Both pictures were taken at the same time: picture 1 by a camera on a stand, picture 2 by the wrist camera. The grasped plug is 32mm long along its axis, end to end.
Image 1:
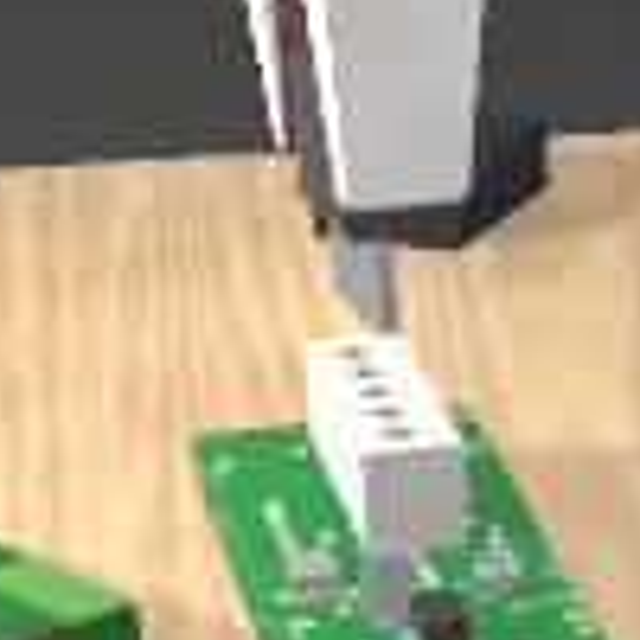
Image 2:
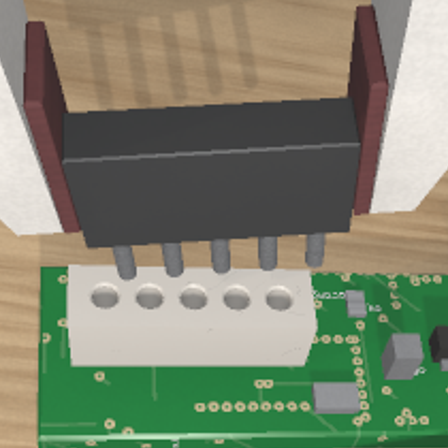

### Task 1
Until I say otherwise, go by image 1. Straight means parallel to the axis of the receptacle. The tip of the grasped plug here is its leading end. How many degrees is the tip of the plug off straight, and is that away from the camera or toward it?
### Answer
8°, toward the camera
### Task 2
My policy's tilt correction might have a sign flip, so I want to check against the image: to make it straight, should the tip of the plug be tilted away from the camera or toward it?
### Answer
The tip should be tilted away from the camera.
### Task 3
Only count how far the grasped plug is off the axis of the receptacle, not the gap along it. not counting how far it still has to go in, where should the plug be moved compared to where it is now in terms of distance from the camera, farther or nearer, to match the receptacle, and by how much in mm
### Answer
farther, 4.1 mm
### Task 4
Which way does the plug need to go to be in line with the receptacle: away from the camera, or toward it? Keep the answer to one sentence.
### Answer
It needs to go away from the camera.
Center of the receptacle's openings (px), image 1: (381, 390)
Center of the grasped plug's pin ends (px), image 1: (365, 312)
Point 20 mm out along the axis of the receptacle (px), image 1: (374, 244)
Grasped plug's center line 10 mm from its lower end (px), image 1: (359, 236)
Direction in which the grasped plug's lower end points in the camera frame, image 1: [0.07, 0.97, 0.22]
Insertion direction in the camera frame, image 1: [0.04, 0.94, 0.35]
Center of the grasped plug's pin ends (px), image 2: (221, 266)
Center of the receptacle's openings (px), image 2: (193, 296)
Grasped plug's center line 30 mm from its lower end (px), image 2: (211, 138)
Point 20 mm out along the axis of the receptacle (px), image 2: (201, 226)
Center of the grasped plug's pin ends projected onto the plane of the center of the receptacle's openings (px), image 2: (215, 307)
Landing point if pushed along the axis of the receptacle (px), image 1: (370, 402)
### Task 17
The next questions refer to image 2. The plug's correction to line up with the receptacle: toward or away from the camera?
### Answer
Away
